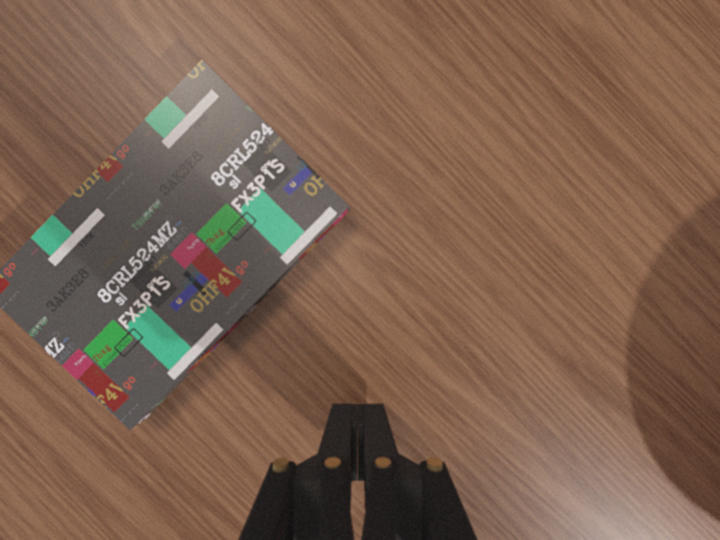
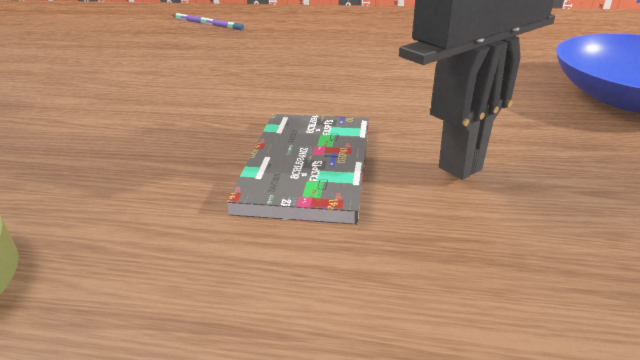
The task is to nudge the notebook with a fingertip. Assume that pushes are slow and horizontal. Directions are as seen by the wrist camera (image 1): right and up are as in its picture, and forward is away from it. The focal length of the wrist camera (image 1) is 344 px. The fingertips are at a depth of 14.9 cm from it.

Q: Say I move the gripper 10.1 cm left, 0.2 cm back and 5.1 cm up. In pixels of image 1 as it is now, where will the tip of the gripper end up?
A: [122, 311]

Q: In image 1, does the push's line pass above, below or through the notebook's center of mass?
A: Below it

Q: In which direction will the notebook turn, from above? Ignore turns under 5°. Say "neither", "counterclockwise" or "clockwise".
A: clockwise
